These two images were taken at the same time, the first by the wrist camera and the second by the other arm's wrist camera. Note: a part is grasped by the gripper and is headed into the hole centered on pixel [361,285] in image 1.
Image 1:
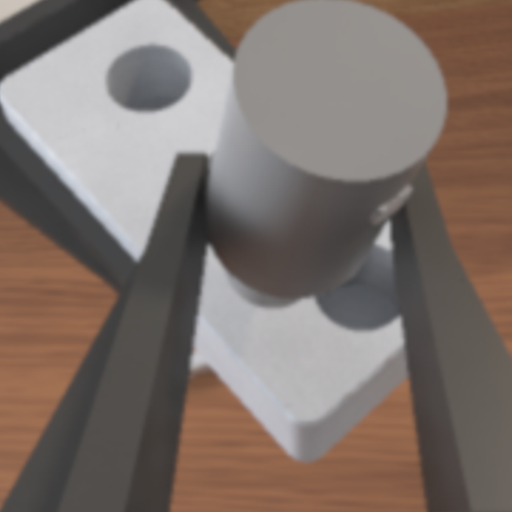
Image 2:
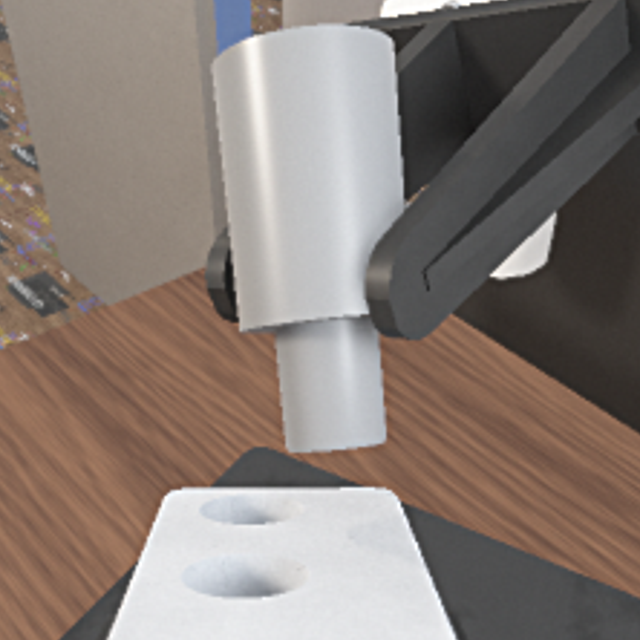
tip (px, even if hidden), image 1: (270, 266)
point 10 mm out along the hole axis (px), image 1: (364, 259)
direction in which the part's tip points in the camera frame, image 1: [-0.22, 0.50, 0.84]
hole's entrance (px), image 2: (251, 508)
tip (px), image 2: (336, 446)
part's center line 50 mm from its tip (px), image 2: (305, 89)
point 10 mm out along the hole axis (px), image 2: (250, 449)
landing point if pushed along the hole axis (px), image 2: (335, 524)
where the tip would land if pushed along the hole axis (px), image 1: (272, 298)
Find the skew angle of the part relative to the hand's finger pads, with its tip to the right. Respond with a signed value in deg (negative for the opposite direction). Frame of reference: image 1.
-10
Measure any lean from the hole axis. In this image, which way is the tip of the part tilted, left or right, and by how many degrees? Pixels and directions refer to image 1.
Left, 10 degrees
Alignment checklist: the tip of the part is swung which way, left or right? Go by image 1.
left
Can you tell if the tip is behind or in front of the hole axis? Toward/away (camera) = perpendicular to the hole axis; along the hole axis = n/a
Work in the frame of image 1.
in front
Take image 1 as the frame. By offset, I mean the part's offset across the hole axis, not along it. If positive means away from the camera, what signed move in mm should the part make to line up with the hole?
+3.1 mm
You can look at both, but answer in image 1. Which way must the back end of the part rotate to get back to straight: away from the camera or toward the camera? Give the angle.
Away from the camera, 3°
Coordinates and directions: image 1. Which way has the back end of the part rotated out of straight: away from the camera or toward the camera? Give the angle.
Toward the camera, 3°
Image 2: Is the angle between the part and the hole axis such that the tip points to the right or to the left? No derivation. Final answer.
right
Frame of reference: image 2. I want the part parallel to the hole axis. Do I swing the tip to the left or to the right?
left
